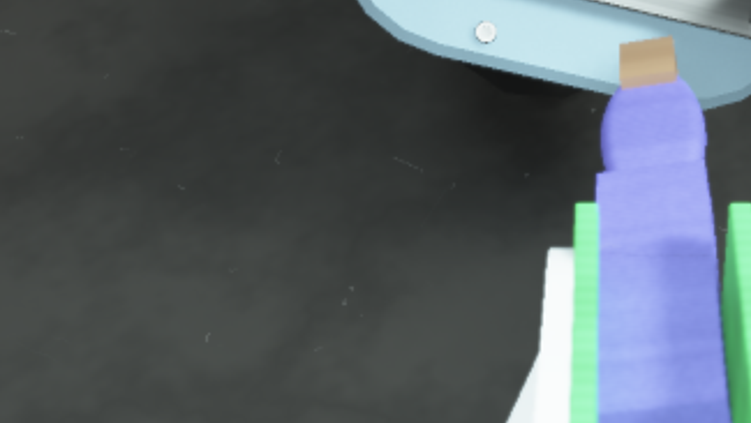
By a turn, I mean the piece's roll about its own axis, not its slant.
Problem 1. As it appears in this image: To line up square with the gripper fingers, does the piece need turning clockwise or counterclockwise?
clockwise
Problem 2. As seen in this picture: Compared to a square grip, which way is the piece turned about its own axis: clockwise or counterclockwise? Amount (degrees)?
10 degrees counterclockwise
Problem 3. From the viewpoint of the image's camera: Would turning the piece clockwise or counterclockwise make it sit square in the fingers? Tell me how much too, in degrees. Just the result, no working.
10 degrees clockwise
